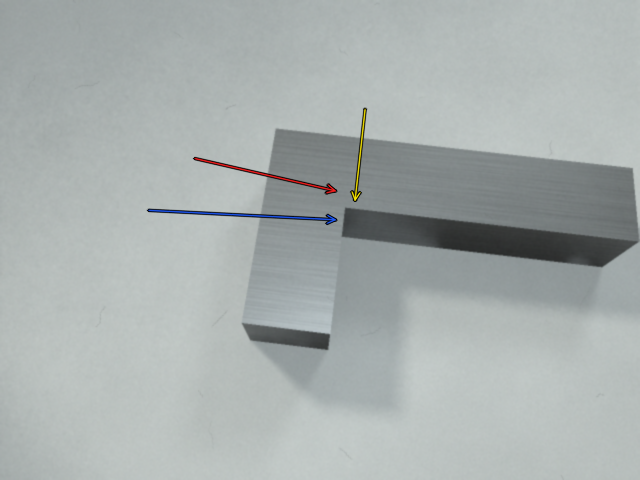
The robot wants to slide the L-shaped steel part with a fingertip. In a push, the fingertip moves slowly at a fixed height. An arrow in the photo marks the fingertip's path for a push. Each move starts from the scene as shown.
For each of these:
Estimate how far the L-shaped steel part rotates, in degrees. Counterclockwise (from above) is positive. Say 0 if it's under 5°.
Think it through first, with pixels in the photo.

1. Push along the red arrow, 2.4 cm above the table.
Center of mass: [406, 218]
Path: [194, 158] to [335, 190]
The line of the push goes through the center of mass.
That leaves almost no lever to turn it.
Answer: 0

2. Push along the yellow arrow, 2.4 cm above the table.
Center of mass: [406, 218]
Path: [365, 109] to [355, 200]
Looking along the push, its line passes 2.1 cm right of the center of mass.
Pushing on the right turns it counterclockwise.
Answer: 26
